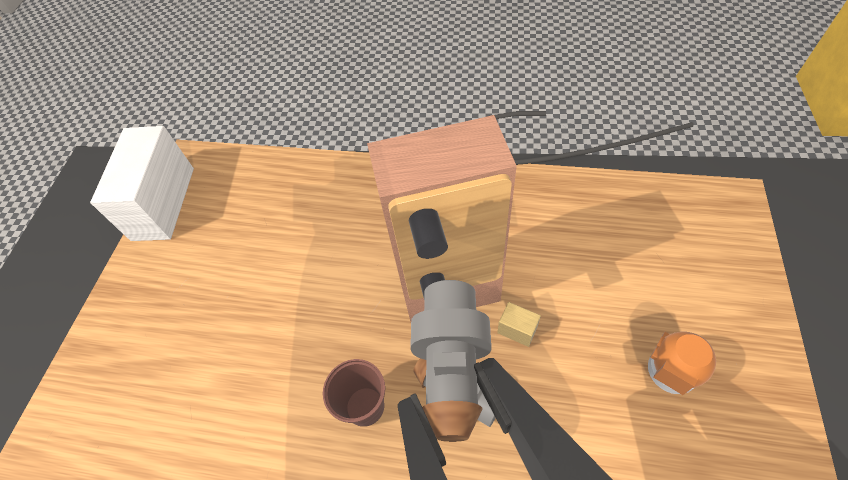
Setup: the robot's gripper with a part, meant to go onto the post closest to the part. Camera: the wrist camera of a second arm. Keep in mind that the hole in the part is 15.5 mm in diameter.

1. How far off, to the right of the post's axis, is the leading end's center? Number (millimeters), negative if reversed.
+2.2

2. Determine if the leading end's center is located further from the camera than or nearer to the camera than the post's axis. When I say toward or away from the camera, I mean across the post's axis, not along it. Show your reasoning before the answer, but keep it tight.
Leading end at (449, 291), post at (432, 249)
Gap along the axis ≈ 30.9 mm
Pushed straight on, it lands at (432, 232)
Its miss has a component of 16.7 px nearer to the camera
Scale that way ≈ 1.14 px/mm
Offset = 16.7 / 1.14 = 14.6 mm
So: nearer

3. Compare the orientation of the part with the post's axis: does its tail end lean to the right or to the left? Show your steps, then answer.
Leading end at (449, 291)
50 mm back along its center line: (452, 414)
If it were straight, that would be at (484, 410)
The difference has a component of 31.9 px to the left
At about 2.73 px/mm, that's 31.9 / 2.73 = 11.7 mm
Its tail end leans asin(11.7 / 50) = 14° that way, so its leading end points to the right
So: left

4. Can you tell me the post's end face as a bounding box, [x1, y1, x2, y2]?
[417, 240, 448, 258]

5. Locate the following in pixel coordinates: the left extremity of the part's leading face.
(424, 293)

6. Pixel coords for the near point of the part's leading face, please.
(446, 279)

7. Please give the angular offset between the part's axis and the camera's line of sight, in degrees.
63
